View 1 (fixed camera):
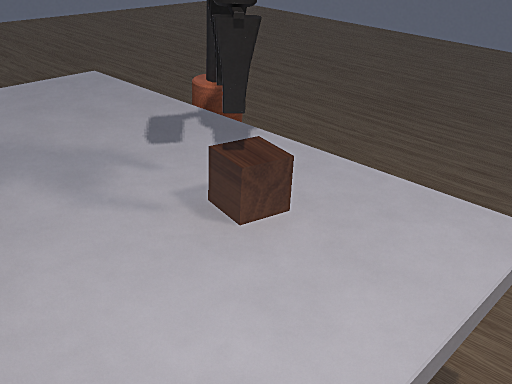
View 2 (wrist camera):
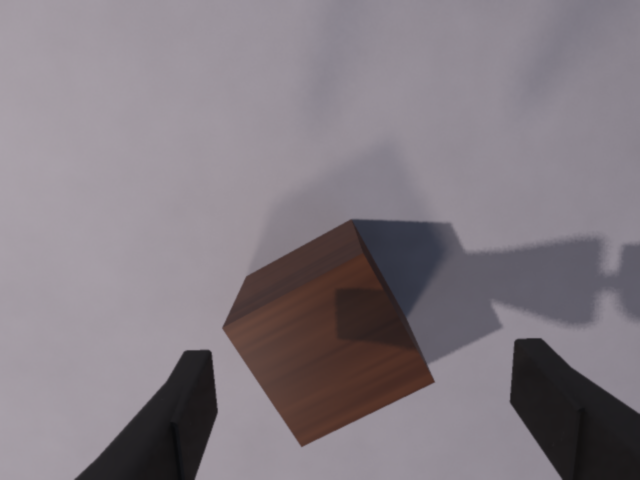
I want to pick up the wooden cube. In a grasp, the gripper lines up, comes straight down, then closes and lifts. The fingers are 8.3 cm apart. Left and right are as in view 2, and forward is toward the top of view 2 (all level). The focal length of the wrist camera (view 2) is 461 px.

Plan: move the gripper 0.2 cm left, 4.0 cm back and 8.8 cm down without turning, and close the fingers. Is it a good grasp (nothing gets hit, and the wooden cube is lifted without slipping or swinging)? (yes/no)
yes

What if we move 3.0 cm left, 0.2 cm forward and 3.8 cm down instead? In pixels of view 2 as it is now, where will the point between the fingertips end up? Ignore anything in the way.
[269, 315]

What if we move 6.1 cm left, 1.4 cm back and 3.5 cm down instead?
[185, 361]
